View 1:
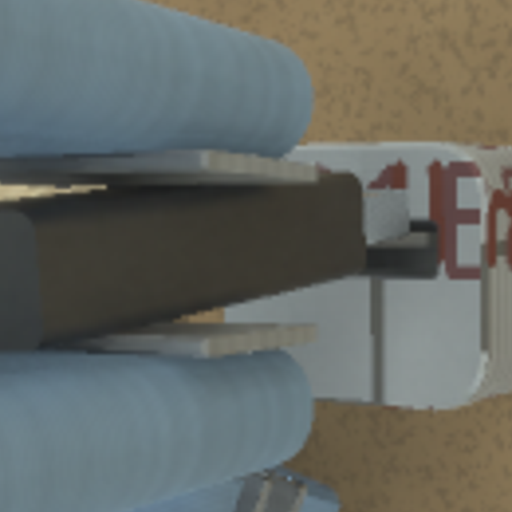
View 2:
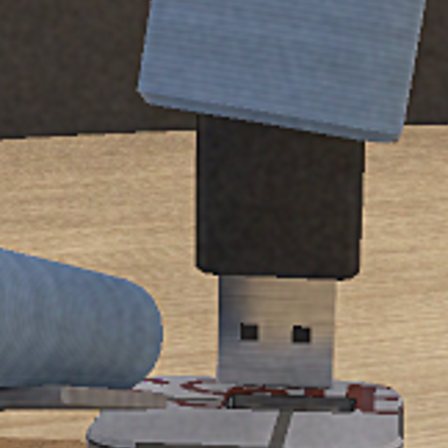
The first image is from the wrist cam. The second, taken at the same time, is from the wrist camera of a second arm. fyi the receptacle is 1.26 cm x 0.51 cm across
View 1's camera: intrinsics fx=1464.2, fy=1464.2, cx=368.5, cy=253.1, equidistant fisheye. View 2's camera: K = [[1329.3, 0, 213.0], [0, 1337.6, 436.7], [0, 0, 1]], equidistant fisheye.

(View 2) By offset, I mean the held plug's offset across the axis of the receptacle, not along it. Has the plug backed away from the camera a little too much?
Yes
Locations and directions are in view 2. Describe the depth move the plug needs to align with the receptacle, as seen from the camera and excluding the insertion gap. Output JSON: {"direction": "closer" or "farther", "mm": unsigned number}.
{"direction": "closer", "mm": 3.6}
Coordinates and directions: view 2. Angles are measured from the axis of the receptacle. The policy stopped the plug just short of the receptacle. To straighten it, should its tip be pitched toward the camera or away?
Its tip should be pitched toward the camera.
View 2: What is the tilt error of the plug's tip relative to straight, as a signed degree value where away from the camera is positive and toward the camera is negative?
+4°
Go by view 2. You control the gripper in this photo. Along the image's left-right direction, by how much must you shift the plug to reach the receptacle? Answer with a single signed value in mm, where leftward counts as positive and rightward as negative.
-1.6 mm
